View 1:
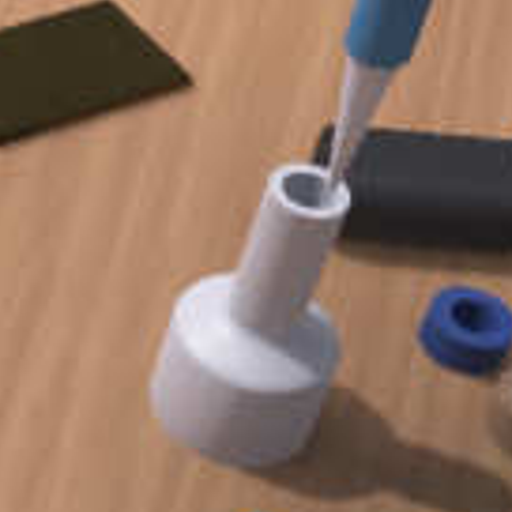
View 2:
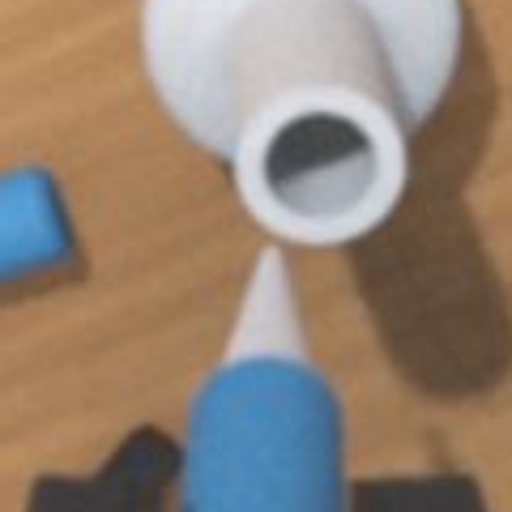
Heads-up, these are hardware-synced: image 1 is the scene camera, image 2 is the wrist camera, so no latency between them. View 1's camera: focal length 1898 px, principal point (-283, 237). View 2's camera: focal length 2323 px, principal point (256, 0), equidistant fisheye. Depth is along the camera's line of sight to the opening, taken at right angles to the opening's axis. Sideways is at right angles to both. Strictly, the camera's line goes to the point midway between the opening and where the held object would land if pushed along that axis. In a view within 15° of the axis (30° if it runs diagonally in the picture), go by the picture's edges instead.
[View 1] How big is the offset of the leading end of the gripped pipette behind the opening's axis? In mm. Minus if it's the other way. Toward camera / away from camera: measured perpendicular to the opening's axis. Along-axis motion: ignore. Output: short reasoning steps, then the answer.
View 1: tip at (331, 186), opening at (309, 190)
View 2: tip at (271, 256), opening at (320, 165)
Let g be the gap along the axis, d the offset away from view 1's camera, and s the offset to the right in view 1
s ≈ 3.4 mm
In view 1 it looks 1.9 mm out along the axis: 0.79 g + 0.62 d = 1.9
In view 2 it looks -5.1 mm across the axis (right is positive): 0.97 d + 0.25 s = -5.1
Solving: g = 7.2 mm, d = -6.1 mm
Final answer: -6.1
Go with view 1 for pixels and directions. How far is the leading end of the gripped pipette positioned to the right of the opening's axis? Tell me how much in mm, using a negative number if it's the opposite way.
3.4
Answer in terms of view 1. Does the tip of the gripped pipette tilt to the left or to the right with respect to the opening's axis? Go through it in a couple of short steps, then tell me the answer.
Tip at (331, 186)
30 mm back along its center line: (376, 53)
If it were straight, that would be at (382, 52)
The difference has a component of 5.7 px to the left
At about 6.27 px/mm, that's 5.7 / 6.27 = 0.9 mm
Its back end leans asin(0.9 / 30) = 2° that way, so its tip points to the right
Final answer: right
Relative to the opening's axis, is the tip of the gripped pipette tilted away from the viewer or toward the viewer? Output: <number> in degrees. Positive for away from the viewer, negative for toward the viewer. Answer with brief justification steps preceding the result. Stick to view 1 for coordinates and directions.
Tip at (331, 186)
30 mm back along its center line: (376, 53)
If it were straight, that would be at (382, 52)
The difference has a component of 3.5 px toward the viewer
At about 3.42 px/mm, that's 3.5 / 3.42 = 1.0 mm
Its back end leans asin(1.0 / 30) = 2° that way, so its tip points away from the viewer
Final answer: 2
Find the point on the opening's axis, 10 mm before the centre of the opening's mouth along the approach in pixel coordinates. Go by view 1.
(324, 149)
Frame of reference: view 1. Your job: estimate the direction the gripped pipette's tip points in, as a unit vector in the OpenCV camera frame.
[-0.02, 0.71, 0.70]
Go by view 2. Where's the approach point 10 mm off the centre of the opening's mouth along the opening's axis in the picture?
(326, 209)
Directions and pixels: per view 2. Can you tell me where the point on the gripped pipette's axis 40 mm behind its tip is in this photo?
(264, 480)
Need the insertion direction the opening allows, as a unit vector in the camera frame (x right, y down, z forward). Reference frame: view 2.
[-0.02, -0.30, 0.95]
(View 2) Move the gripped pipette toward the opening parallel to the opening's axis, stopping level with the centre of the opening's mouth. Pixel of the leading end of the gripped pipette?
(269, 223)
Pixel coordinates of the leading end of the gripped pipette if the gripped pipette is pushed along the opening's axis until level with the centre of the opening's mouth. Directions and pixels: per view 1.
(320, 216)
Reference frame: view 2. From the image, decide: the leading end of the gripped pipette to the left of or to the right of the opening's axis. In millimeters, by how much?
left, 5.0 mm
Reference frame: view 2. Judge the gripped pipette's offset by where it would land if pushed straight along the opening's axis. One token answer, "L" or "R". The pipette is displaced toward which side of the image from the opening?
L
